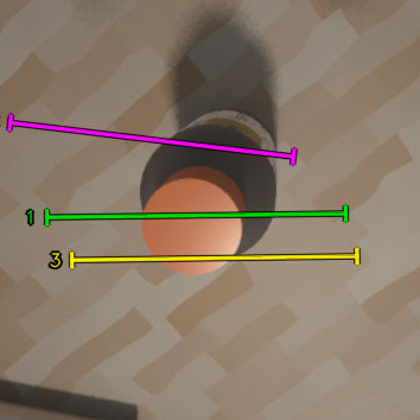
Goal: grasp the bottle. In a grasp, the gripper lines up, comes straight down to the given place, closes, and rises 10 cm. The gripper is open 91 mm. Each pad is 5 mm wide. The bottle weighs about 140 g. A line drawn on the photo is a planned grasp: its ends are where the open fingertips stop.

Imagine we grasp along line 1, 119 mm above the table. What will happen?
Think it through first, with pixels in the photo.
Open fingertips: (47, 217) and (345, 213)
Way in: clear.
The fingers overlap it by 15 mm from their tips.
Width at the pads: 27 mm
Once gripped, the pads press on it head-on.
Weight: about 140 g
Center of mass: (218, 177), 1 mm horizontally from the middle of where it's gripped
The pads can hold that.
Answer: It's held firmly, and lifts cleanly.
